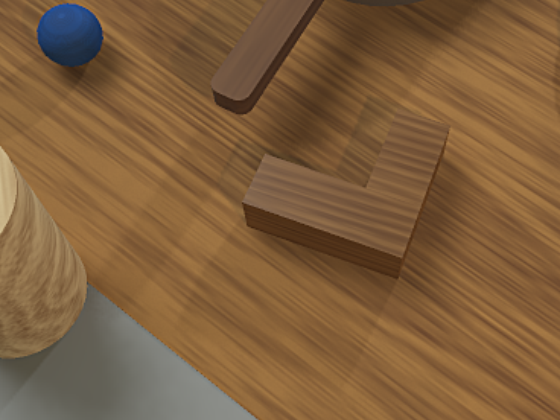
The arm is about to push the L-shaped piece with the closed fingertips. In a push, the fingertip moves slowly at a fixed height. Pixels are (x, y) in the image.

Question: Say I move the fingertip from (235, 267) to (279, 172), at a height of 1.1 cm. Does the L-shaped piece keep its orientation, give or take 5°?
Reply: No
